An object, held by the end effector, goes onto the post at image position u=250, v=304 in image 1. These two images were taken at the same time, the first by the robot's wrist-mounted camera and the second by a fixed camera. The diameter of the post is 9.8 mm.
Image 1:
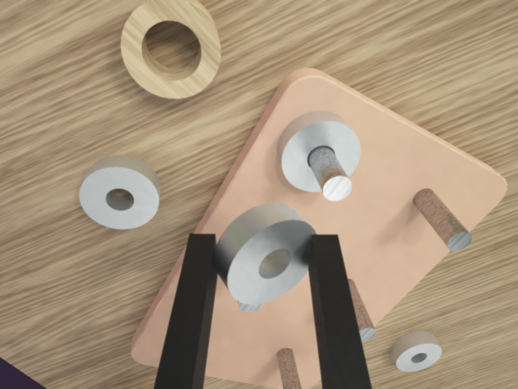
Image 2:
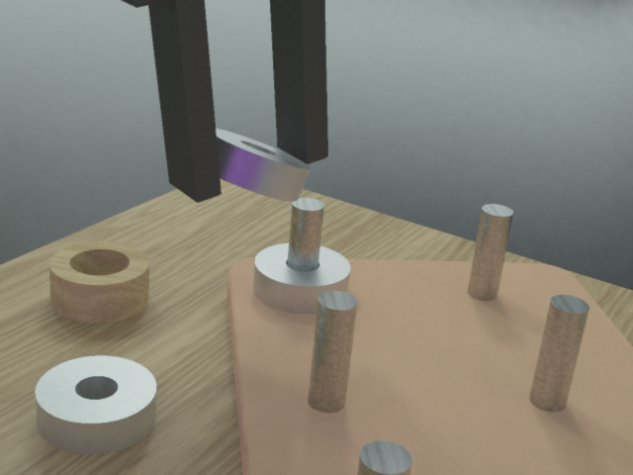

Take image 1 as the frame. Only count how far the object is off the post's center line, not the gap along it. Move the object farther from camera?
Yes
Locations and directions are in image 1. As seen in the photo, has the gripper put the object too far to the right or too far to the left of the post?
It has put it too far to the right.
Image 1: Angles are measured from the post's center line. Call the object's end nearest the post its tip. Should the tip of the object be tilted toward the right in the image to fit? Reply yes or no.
yes
